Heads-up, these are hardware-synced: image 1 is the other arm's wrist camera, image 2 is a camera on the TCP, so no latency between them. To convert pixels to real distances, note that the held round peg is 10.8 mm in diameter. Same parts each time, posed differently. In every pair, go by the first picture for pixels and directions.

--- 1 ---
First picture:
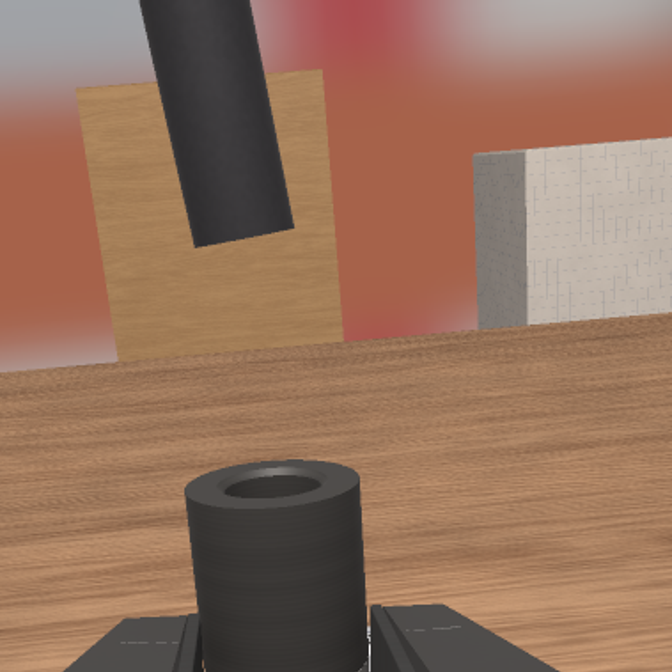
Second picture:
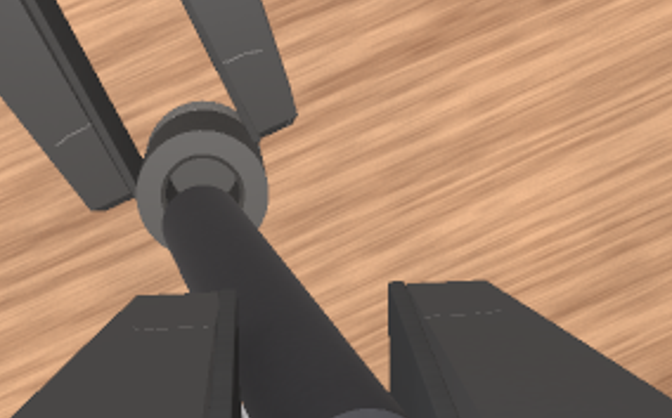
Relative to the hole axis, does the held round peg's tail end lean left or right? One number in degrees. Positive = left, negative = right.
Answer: 7.3
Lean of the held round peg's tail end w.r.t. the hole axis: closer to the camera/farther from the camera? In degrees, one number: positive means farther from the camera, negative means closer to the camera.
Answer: 2.8
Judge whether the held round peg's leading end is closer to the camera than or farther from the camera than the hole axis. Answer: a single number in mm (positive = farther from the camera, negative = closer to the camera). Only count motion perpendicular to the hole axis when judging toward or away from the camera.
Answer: -1.5
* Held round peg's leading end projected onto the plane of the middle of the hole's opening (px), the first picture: (265, 486)
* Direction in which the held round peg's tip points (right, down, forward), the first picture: [0.19, 0.94, 0.28]
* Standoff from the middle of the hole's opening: 27.3 mm

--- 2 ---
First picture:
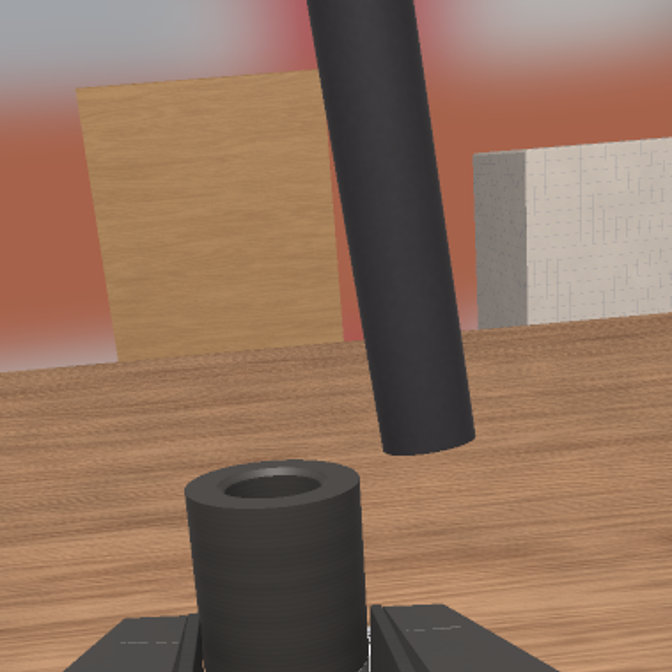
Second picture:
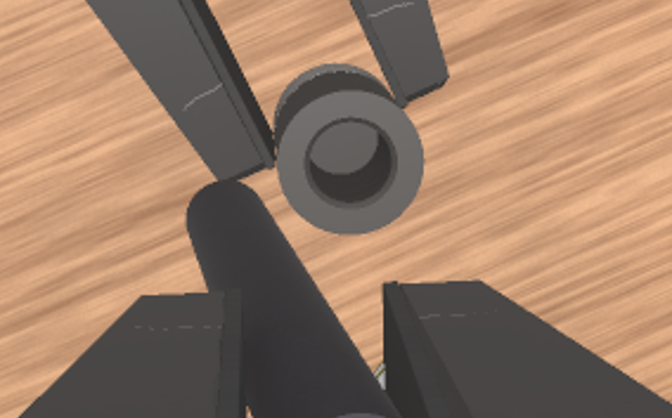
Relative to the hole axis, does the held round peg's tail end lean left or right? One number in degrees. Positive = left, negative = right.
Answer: 6.8
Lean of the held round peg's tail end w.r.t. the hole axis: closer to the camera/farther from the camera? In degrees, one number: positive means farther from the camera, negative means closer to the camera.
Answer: 2.3
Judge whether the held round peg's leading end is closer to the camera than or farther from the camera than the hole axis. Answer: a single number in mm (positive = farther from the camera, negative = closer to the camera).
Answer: 0.6
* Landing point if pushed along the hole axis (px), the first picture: (429, 471)
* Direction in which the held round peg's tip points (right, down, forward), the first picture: [0.17, 0.94, 0.28]
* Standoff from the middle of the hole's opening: 3.4 mm

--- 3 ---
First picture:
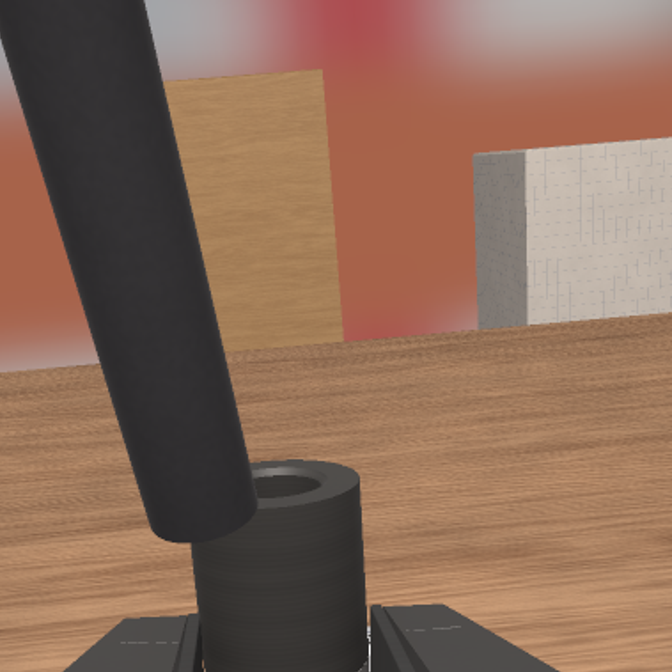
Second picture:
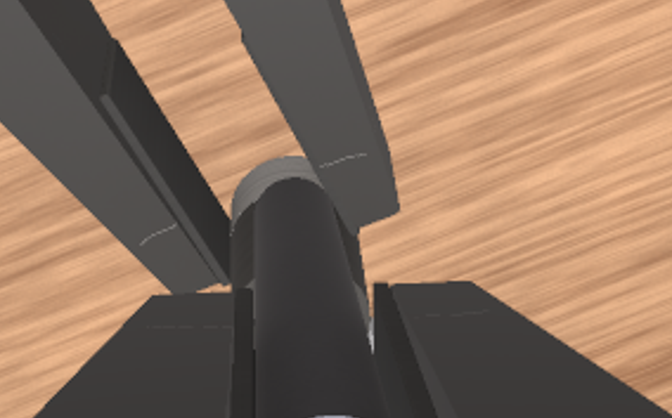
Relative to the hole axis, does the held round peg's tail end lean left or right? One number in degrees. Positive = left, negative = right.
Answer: 6.9
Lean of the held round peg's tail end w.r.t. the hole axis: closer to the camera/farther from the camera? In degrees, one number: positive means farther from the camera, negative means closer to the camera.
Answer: -15.1
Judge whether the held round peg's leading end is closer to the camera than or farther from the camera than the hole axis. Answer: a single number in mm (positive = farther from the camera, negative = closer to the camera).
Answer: -17.7
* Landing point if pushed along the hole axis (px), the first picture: (206, 536)
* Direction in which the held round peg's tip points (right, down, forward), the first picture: [0.14, 0.81, 0.56]
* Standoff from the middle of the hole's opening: 2.6 mm

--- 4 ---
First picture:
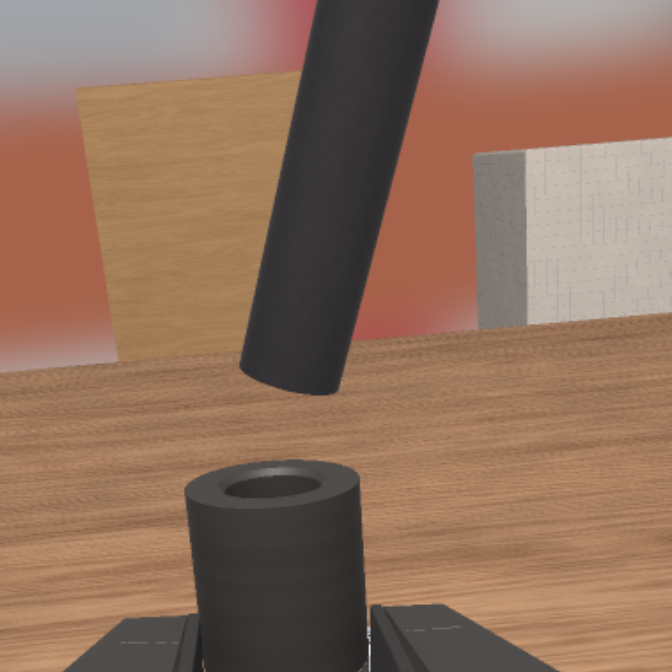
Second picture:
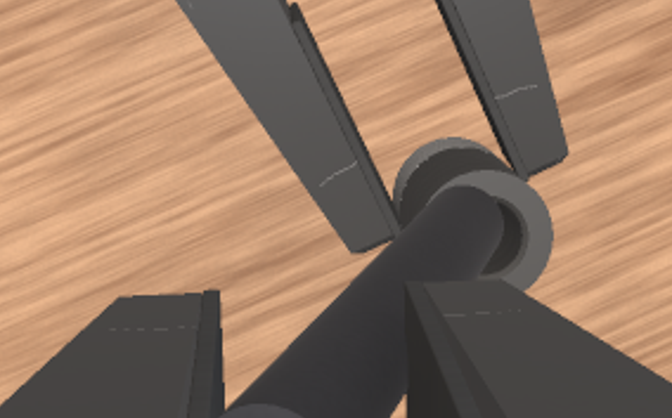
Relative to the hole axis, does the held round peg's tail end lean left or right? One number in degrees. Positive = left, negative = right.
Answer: -16.9
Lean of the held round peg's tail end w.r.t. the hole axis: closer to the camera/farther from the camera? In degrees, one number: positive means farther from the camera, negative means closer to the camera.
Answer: -7.2
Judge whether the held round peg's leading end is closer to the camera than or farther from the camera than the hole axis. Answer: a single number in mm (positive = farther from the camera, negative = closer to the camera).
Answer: -6.7
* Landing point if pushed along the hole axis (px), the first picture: (298, 496)
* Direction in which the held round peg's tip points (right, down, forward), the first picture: [-0.25, 0.88, 0.40]
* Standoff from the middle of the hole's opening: 13.3 mm

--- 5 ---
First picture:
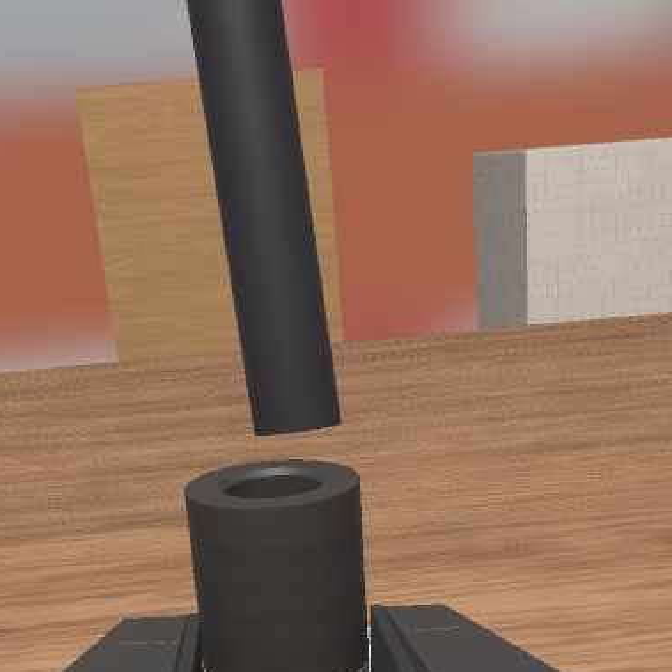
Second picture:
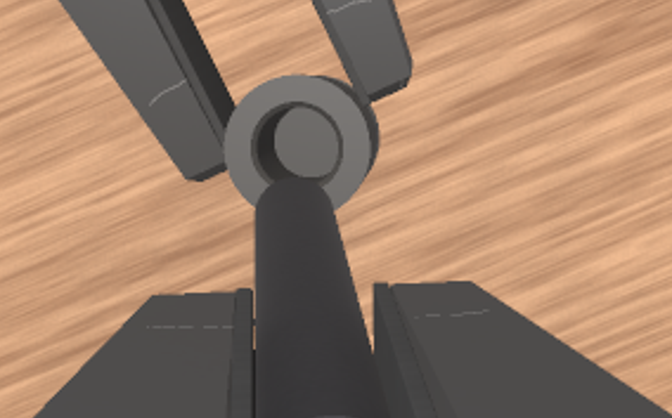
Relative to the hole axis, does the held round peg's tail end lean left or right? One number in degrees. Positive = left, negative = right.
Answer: 4.2
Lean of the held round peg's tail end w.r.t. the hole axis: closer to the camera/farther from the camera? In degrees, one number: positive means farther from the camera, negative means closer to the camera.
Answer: 9.5
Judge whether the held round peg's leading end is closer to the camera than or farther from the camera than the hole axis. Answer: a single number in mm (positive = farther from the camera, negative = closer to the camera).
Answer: 8.3
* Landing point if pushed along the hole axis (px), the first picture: (300, 461)
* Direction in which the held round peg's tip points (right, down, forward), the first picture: [0.14, 0.98, 0.17]
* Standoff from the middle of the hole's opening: 4.1 mm
